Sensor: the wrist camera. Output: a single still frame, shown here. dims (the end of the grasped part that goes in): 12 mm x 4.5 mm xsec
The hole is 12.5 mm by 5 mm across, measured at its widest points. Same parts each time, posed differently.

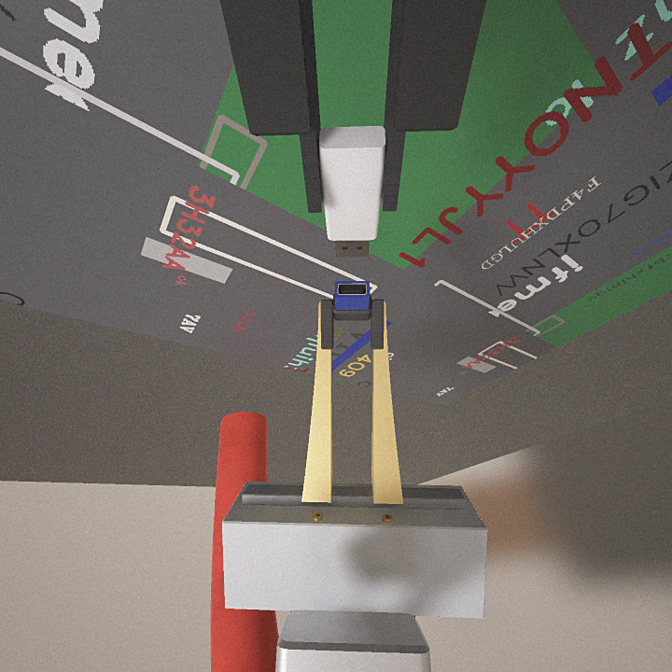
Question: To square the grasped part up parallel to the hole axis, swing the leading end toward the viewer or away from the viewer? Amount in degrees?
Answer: 0 degrees

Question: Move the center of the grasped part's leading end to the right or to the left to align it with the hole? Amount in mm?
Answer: 0.0 mm
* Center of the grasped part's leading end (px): (352, 252)
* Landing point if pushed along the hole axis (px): (352, 289)
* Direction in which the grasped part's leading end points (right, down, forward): [0.04, 0.35, 0.93]

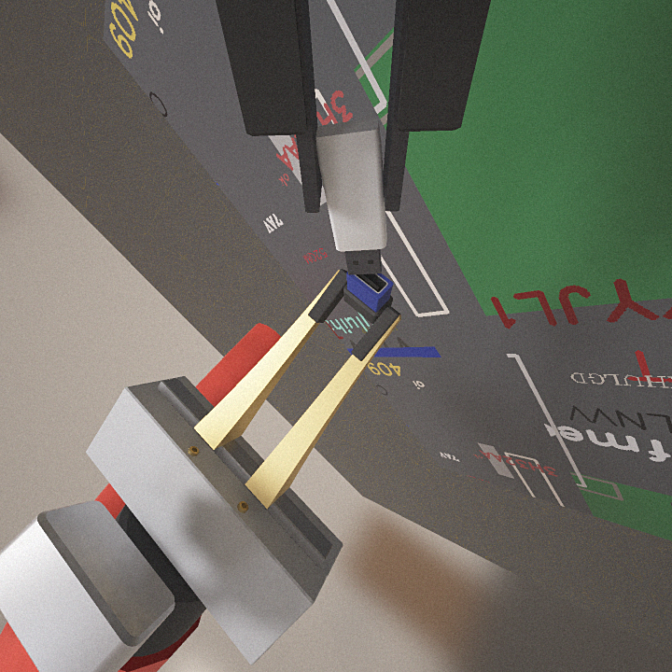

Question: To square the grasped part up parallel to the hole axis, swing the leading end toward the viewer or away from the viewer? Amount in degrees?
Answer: Away, 19 degrees

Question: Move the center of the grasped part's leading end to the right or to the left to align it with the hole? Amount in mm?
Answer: Right, 2.0 mm
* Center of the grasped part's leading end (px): (365, 270)
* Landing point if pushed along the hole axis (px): (364, 273)
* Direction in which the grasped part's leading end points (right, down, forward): [0.17, 0.61, 0.78]

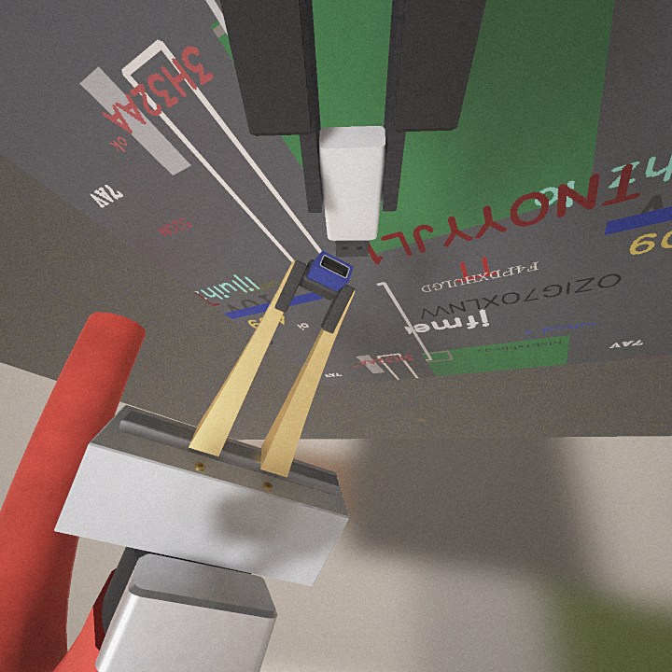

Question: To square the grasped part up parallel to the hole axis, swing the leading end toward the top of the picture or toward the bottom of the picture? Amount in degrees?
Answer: Up, 10 degrees

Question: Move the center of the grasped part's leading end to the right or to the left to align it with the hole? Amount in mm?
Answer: Right, 1.1 mm
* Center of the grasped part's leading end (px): (352, 252)
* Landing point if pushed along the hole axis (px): (332, 271)
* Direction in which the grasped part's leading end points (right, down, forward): [0.04, 0.35, 0.93]

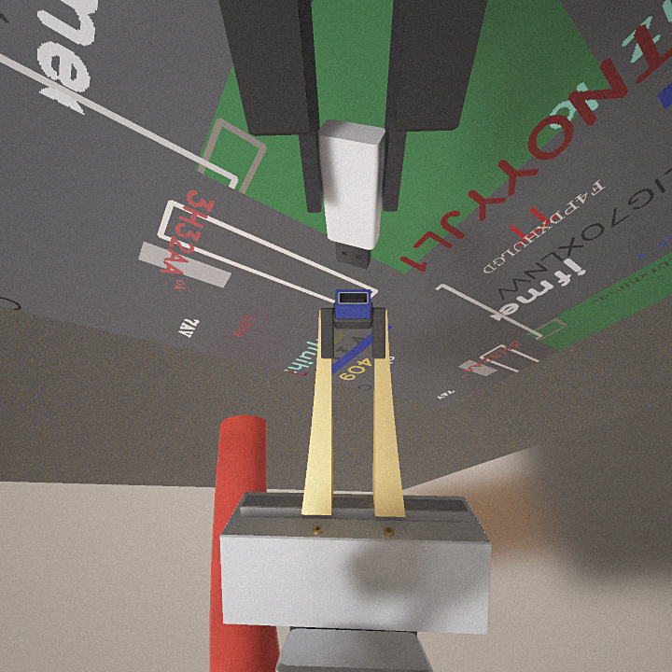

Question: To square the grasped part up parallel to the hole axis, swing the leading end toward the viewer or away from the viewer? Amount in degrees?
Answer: Away, 8 degrees

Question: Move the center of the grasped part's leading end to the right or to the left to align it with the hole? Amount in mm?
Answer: Left, 0.1 mm
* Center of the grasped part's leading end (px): (353, 261)
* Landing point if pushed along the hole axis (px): (353, 295)
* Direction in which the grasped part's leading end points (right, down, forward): [0.06, 0.48, 0.88]

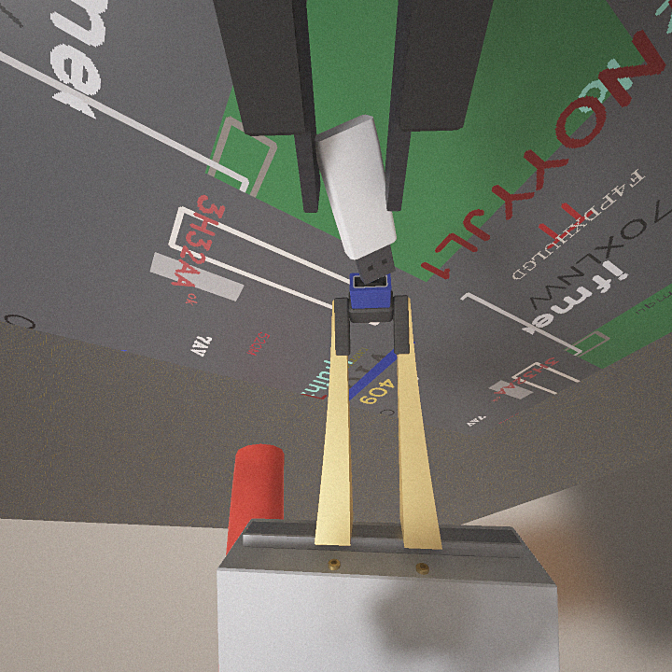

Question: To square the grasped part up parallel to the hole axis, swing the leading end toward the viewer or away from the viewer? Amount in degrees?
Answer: Away, 17 degrees

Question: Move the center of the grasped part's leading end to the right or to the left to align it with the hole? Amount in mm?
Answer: Left, 2.9 mm
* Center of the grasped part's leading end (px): (378, 275)
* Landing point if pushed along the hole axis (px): (377, 290)
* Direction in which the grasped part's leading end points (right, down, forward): [0.28, 0.68, 0.68]

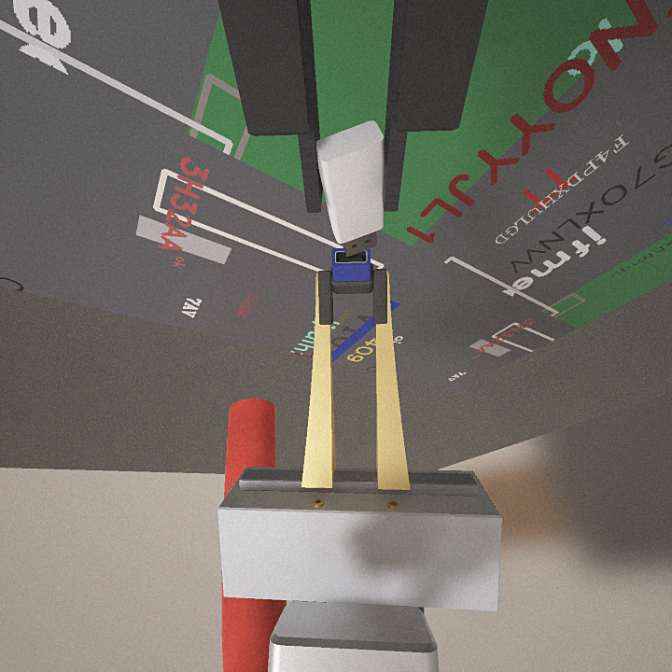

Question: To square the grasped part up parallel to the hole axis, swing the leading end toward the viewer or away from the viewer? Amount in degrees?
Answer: Toward, 2 degrees

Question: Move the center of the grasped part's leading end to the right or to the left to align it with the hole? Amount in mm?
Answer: Left, 3.7 mm
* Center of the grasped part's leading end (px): (359, 247)
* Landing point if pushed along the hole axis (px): (360, 263)
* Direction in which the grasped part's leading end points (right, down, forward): [0.12, 0.29, 0.95]

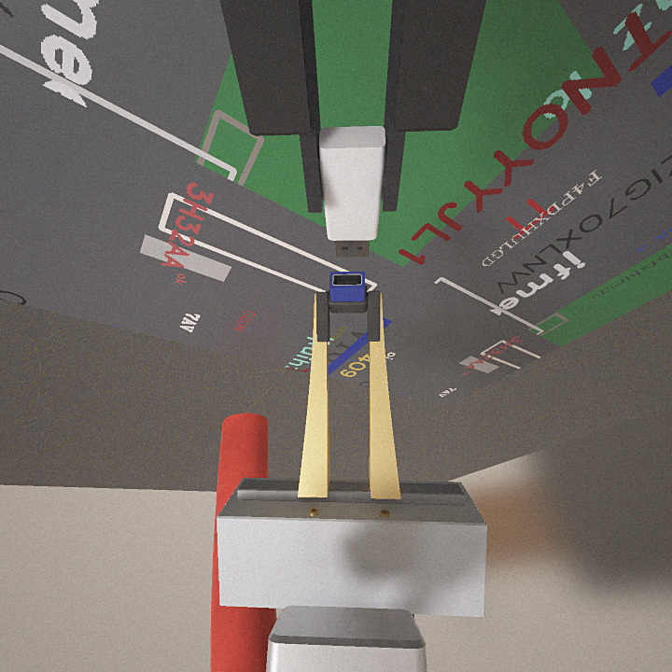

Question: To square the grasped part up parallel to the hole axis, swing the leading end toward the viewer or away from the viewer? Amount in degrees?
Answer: Toward, 1 degree

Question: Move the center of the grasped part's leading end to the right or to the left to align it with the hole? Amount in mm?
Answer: Left, 2.4 mm
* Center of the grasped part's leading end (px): (352, 252)
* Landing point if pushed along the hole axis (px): (352, 286)
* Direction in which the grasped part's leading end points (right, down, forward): [0.04, 0.35, 0.93]

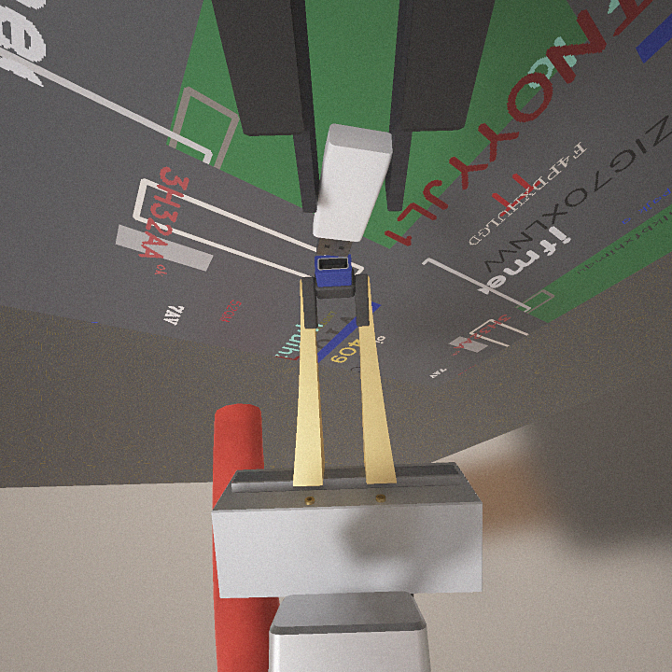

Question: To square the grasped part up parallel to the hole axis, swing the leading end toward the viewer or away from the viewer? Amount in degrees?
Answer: 0 degrees

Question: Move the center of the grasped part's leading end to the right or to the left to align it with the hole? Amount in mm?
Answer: Left, 0.1 mm
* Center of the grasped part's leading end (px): (332, 250)
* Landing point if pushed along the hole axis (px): (334, 275)
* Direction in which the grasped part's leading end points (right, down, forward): [-0.16, 0.34, 0.93]
